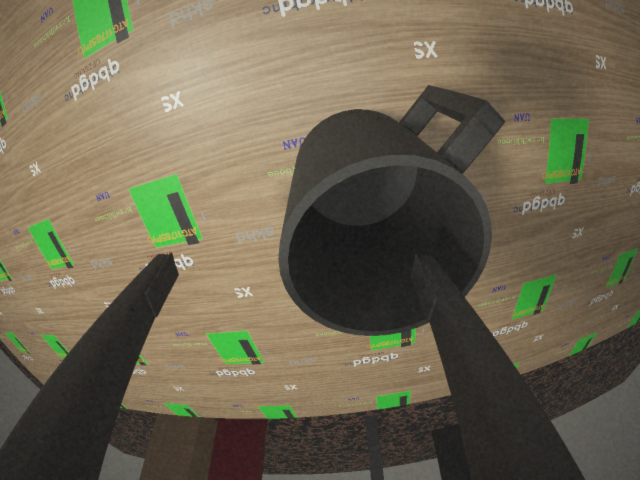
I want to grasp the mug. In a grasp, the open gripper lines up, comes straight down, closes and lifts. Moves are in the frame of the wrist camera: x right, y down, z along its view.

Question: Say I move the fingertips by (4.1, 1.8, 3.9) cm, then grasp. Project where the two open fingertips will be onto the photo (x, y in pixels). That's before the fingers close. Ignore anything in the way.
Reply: (282, 292) and (458, 289)

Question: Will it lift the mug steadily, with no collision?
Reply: No

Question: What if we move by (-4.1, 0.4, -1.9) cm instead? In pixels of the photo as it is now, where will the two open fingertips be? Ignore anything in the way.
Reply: (77, 274) and (309, 284)

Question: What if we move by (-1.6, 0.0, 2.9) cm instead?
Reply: (174, 259) and (364, 261)

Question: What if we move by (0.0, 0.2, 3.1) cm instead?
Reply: (202, 264) and (394, 265)

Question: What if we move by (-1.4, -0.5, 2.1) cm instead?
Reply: (170, 249) and (370, 251)
